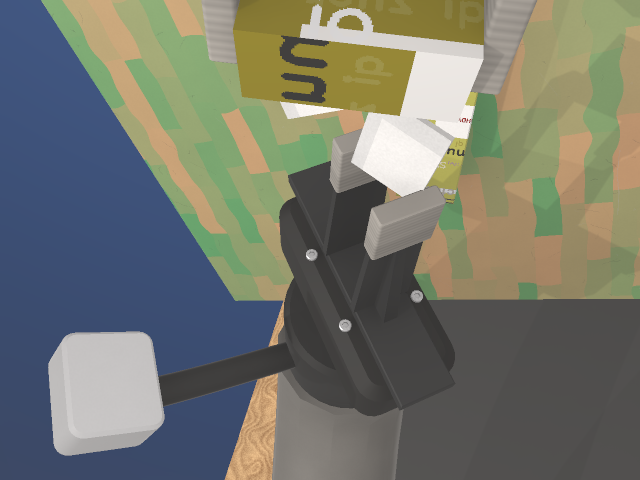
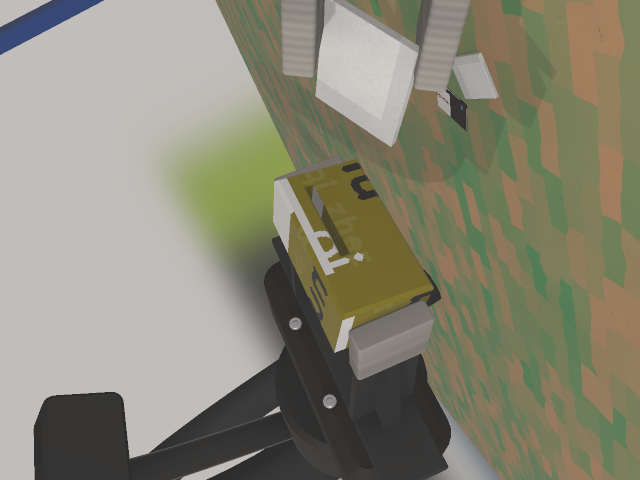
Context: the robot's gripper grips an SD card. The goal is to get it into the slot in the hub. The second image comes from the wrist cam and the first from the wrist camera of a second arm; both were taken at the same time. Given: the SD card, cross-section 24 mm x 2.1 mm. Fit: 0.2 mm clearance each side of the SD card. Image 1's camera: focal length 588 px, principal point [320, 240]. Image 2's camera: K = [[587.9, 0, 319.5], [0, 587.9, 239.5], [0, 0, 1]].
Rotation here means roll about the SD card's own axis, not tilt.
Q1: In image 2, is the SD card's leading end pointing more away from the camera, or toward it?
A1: Away

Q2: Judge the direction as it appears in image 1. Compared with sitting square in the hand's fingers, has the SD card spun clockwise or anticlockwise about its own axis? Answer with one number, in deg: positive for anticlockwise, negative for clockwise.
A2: 31.2

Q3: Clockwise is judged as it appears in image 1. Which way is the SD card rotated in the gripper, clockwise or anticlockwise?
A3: Anticlockwise
